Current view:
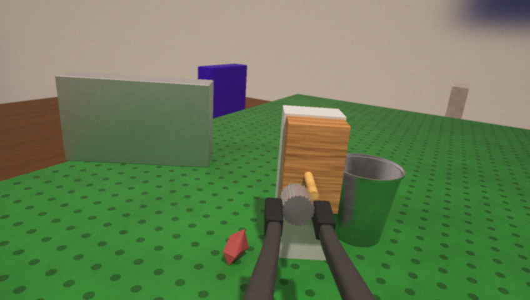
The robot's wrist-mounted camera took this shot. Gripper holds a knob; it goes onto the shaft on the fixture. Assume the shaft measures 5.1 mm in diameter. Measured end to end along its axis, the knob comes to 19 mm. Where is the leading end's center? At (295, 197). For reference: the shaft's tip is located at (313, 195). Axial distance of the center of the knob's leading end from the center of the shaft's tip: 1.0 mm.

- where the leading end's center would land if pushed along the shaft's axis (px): (294, 196)
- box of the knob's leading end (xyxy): [281, 183, 308, 209]
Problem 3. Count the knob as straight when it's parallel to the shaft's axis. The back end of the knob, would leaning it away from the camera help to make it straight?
Yes
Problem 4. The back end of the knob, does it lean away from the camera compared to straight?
No
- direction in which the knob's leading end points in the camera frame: [0.00, -0.20, 0.98]
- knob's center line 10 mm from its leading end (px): (296, 204)
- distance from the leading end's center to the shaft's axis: 10.1 mm
